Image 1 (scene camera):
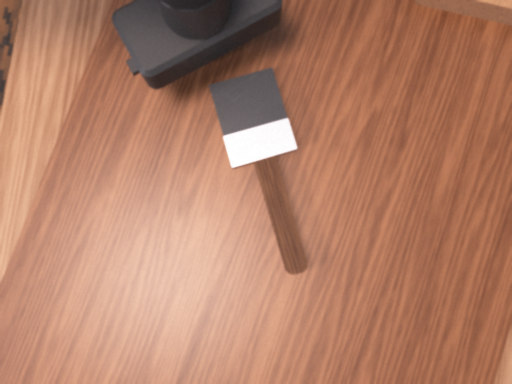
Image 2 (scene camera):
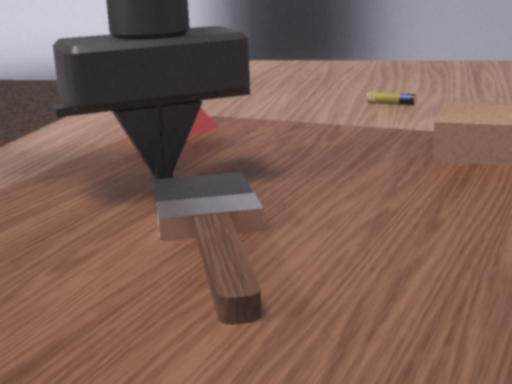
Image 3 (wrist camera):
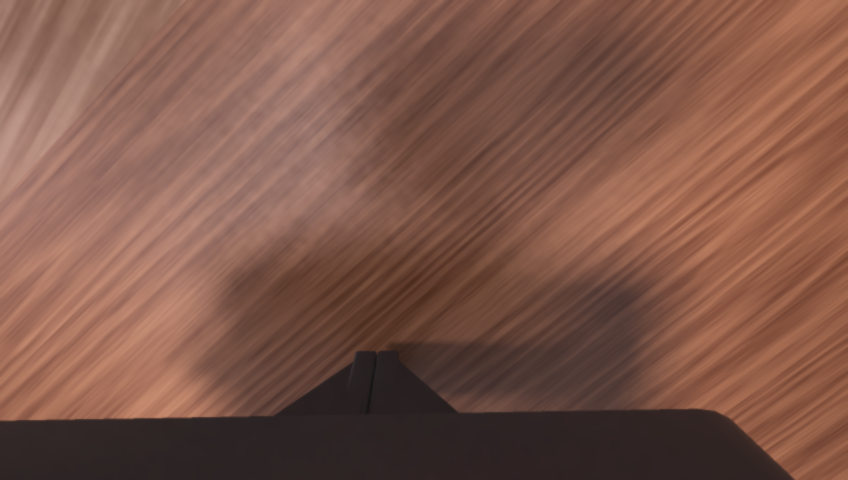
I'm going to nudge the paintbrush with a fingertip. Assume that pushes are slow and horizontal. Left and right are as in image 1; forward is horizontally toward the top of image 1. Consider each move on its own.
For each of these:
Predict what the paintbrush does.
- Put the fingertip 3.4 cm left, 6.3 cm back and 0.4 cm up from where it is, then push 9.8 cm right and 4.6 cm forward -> It slides, and turns clockwise by about 40° (seen from above).
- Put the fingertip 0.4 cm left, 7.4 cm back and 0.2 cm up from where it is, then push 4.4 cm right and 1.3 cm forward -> It slides, and turns clockwise by about 20° (seen from above).
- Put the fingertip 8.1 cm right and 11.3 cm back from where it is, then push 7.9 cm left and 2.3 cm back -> It slides, and turns clockwise by about 50° (seen from above).
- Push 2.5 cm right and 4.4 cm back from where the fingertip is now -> It slides along with almost no turn.
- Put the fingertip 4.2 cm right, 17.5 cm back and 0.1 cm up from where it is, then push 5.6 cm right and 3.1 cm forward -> It slides, and turns counterclockwise by about 30° (seen from above).
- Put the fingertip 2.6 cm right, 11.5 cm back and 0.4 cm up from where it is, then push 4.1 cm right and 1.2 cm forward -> It slides, and turns counterclockwise by about 25° (seen from above).
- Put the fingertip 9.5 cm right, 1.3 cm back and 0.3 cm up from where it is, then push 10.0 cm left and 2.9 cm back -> It slides, and turns counterclockwise by about 40° (seen from above).
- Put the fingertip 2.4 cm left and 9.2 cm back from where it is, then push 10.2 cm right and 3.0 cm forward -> It slides, and turns clockwise by about 40° (seen from above).
